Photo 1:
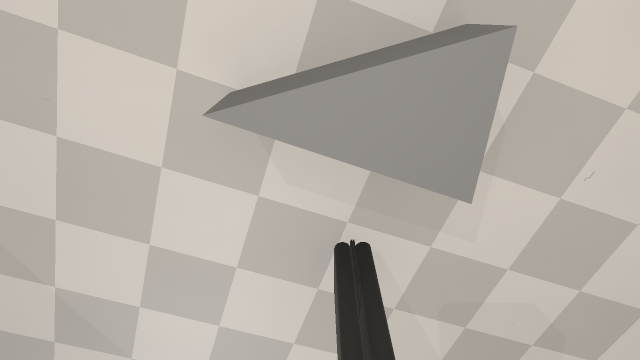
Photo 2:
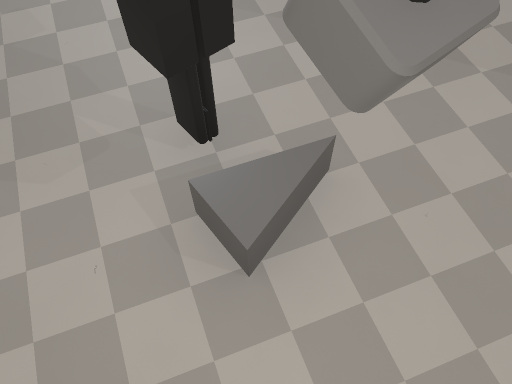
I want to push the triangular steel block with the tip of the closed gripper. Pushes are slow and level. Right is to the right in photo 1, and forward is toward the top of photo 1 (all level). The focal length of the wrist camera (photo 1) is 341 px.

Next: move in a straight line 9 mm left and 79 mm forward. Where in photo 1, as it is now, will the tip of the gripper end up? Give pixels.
[328, 25]

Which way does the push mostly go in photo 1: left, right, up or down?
up

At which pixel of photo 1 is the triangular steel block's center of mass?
[385, 108]

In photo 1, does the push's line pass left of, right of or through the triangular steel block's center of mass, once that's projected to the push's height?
Left of it

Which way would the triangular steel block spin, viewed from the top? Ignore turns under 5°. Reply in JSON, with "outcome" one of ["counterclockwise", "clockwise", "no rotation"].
{"outcome": "clockwise"}
